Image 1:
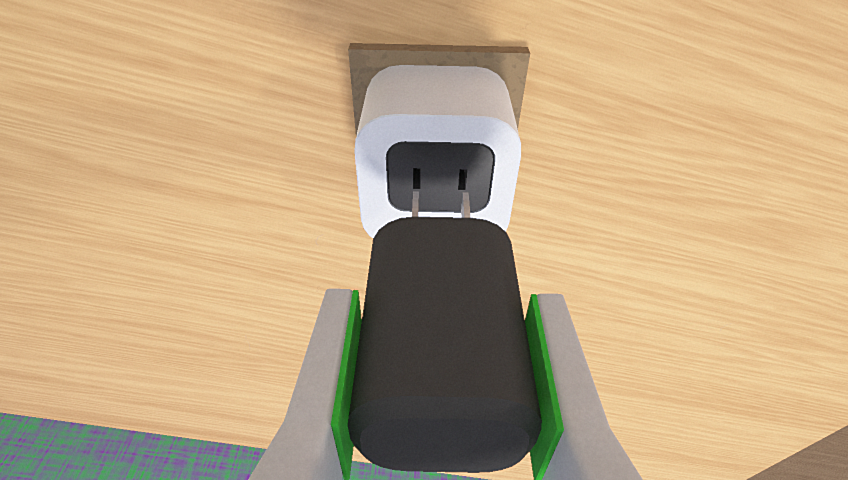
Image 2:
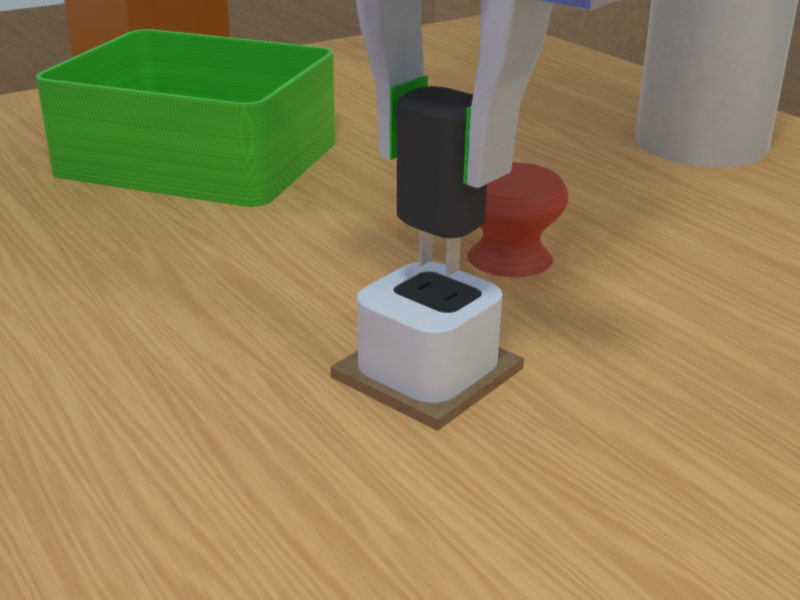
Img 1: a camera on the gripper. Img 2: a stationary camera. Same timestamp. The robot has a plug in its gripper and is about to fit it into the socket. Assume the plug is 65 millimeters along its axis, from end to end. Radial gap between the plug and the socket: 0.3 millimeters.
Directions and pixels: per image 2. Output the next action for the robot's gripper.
It's lined up and straight, so push it straight in.
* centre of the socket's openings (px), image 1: [439, 179]
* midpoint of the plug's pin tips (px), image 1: [440, 200]
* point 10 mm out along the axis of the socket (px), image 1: [439, 201]
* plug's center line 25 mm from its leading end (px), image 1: [441, 270]
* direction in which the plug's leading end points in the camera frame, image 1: [0.02, -0.68, 0.73]
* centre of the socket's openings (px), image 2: [437, 291]
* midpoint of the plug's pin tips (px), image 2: [438, 267]
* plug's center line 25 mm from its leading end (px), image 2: [440, 206]
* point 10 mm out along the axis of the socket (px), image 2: [438, 267]
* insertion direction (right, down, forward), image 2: [-0.01, 0.87, 0.49]
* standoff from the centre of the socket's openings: 9.8 mm
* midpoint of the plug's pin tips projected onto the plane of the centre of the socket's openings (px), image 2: [438, 291]
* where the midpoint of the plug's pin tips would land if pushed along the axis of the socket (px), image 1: [440, 178]
